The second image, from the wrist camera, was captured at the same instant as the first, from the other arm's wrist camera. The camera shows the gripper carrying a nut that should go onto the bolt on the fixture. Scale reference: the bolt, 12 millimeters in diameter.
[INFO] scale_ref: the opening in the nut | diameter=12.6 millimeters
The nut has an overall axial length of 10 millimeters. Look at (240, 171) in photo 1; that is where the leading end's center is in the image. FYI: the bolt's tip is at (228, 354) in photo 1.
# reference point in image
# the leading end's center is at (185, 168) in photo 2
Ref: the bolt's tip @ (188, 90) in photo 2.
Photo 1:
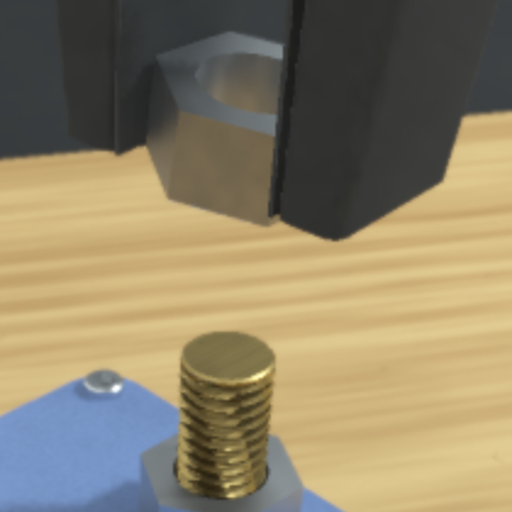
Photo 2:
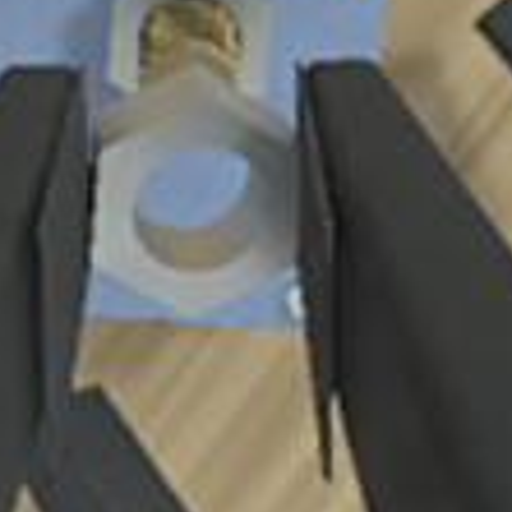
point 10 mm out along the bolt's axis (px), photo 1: (233, 280)
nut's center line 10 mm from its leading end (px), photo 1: (256, 84)
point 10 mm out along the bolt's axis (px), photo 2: (187, 122)
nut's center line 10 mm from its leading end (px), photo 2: (199, 209)
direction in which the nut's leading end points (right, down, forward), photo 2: [-0.16, -0.25, 0.95]
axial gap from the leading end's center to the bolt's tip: 23.3 mm
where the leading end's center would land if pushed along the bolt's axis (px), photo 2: (187, 90)
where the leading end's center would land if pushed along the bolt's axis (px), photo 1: (228, 354)
